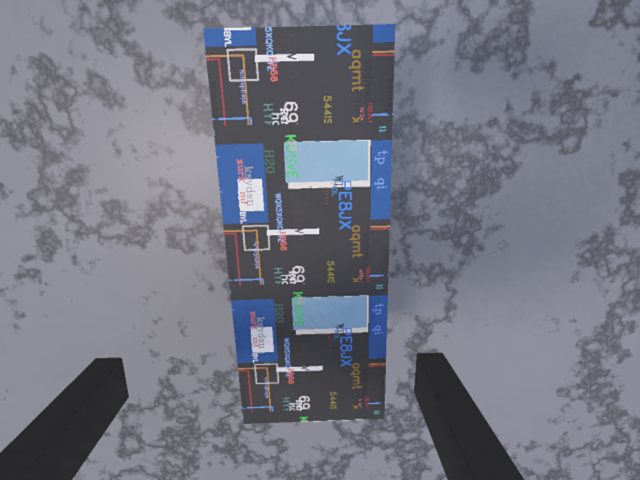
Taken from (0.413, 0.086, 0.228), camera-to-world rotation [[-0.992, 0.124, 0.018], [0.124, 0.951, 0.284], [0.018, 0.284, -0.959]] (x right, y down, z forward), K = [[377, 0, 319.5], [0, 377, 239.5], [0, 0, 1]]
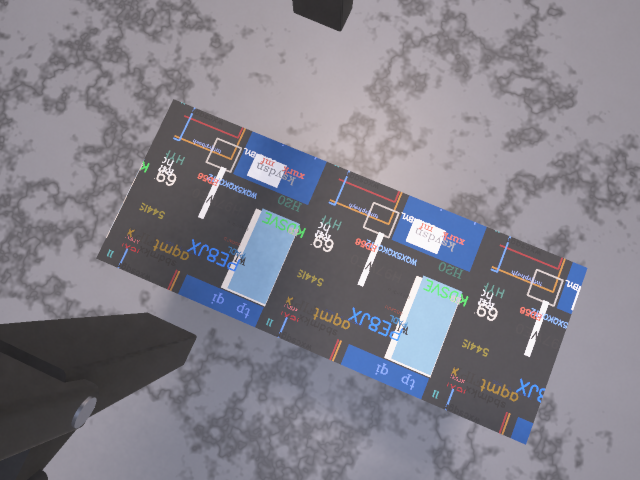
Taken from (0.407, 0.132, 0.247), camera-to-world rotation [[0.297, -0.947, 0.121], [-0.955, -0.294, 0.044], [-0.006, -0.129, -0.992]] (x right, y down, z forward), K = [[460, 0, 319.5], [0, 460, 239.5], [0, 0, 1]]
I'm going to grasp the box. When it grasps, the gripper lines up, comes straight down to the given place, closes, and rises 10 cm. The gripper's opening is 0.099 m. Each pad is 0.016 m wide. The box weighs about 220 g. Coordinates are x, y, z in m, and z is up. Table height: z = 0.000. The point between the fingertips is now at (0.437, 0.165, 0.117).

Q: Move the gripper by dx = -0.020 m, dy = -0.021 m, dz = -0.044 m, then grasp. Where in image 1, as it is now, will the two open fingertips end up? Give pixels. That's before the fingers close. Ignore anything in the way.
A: (205, 267) and (430, 264)

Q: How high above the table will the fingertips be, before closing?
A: 0.073 m

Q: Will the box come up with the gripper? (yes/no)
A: yes

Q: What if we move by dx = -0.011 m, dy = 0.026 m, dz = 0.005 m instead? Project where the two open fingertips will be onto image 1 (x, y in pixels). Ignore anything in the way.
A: (171, 447) and (454, 441)

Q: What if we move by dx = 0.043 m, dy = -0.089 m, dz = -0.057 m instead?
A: (32, 125) and (268, 124)

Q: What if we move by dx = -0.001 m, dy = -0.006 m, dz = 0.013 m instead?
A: (102, 387) and (426, 381)

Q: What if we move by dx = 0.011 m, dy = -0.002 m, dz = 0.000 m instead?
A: (92, 378) and (382, 373)
